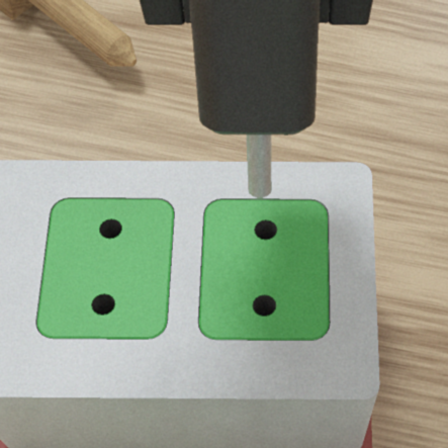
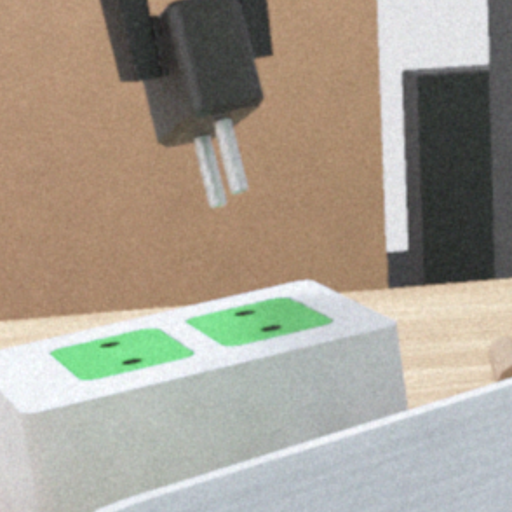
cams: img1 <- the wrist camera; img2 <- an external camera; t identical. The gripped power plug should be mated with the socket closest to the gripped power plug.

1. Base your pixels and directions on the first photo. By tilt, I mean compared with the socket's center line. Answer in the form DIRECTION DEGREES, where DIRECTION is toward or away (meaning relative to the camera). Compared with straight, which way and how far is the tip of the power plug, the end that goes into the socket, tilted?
toward 18
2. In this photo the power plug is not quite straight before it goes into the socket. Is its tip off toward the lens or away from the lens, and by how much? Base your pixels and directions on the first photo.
Toward the lens, 18°
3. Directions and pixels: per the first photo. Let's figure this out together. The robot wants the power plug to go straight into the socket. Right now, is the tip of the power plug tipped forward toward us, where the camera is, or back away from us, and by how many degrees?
Forward toward us, 18 degrees.
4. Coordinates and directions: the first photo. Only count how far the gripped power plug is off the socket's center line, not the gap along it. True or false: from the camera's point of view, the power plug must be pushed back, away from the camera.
False
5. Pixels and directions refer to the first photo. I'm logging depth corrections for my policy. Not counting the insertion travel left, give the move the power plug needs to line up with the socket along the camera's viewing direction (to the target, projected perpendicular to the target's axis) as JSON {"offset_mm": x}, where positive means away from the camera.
{"offset_mm": -6.9}
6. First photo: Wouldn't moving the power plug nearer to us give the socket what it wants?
Yes
